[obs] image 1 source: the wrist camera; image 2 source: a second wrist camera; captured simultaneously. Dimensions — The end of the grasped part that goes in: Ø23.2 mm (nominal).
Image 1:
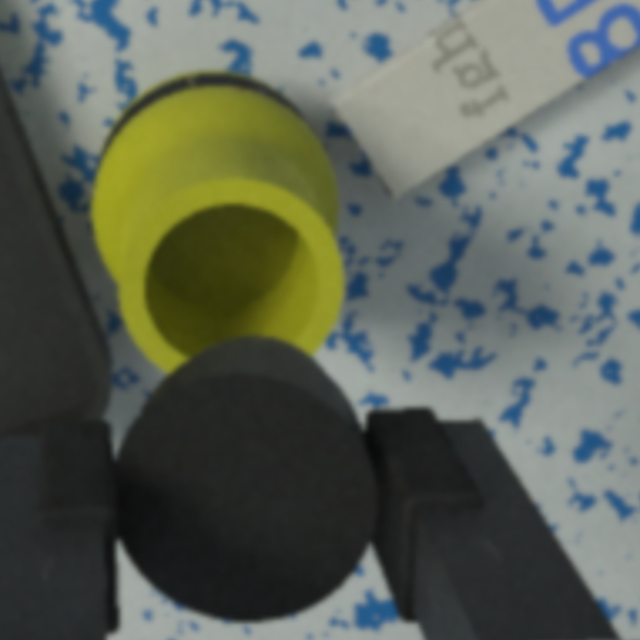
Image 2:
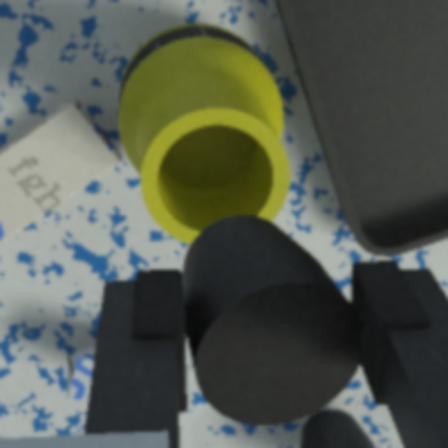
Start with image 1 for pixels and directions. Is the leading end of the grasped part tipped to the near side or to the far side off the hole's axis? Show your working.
Leading end at (255, 415)
20 mm back along its center line: (244, 481)
If it were straight, that would be at (272, 500)
The difference has a component of 22.2 px to the near side
At about 9.34 px/mm, that's 22.2 / 9.34 = 2.4 mm
Its rear end leans asin(2.4 / 20) = 7° that way, so its leading end points to the far side
Answer: far side
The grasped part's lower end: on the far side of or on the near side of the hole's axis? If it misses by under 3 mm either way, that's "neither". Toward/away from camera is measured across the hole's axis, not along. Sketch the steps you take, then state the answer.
Image 1: leading end at (255, 415), hole at (231, 287)
Image 2: leading end at (237, 263), hole at (215, 180)
Let g be the gap along the axis, d the offset away from image 1's camera, and s the offset to the right in image 1
s ≈ -0.2 mm
In image 1 it looks 14.3 mm out along the axis: 0.33 g + 0.95 d = 14.3
In image 2 it looks 14.1 mm out along the axis: 0.38 g - 0.93 d - 0.02 s = 14.1
Solving: g = 40.0 mm, d = 1.2 mm
Answer: neither
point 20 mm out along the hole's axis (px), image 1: (241, 339)
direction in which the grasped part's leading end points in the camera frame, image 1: [0.16, -0.25, 0.96]
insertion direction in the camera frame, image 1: [0.02, -0.34, 0.94]
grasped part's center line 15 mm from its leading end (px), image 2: (262, 316)
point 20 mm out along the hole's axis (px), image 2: (225, 220)
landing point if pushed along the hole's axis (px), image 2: (215, 174)
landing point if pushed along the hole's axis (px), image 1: (231, 296)
